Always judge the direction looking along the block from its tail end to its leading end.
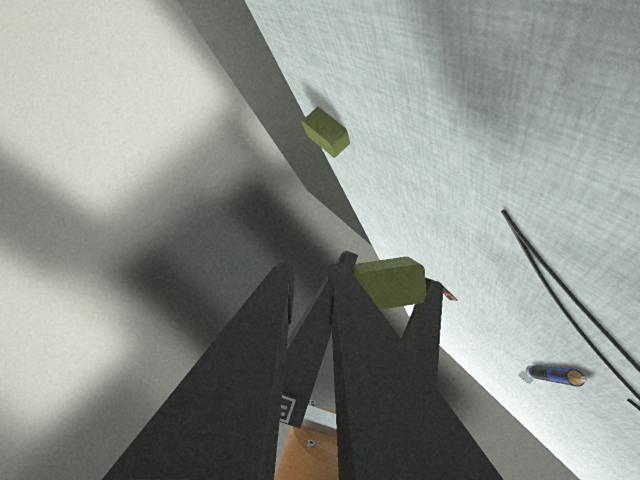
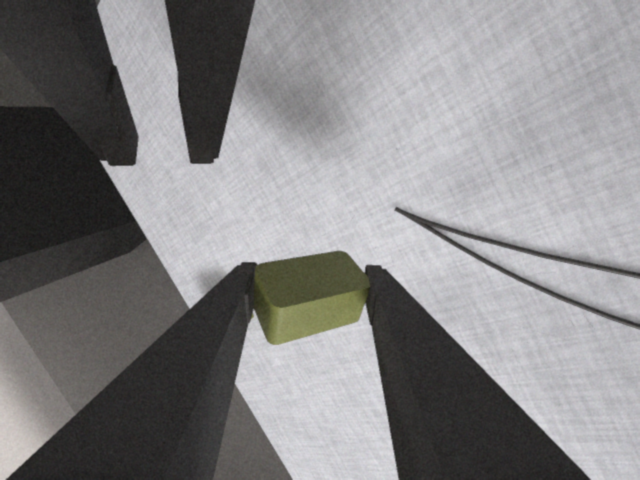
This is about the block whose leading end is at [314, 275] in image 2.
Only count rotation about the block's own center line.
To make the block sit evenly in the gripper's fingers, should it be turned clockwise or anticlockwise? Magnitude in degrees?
Anticlockwise, 26°
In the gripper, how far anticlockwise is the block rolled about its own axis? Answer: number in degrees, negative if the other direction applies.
-26
